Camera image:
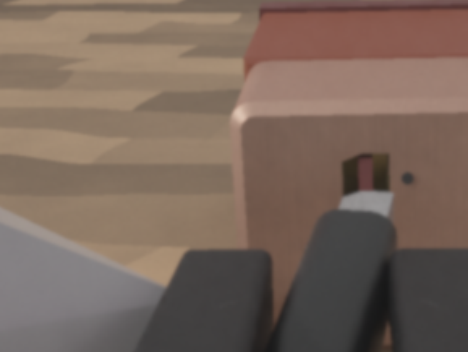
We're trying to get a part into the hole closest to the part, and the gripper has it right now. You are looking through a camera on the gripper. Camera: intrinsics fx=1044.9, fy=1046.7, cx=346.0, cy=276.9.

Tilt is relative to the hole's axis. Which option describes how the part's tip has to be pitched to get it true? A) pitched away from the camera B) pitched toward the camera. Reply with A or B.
A
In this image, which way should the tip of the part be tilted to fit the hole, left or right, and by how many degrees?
Left, 10 degrees
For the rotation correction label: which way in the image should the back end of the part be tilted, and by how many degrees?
Right, 10°
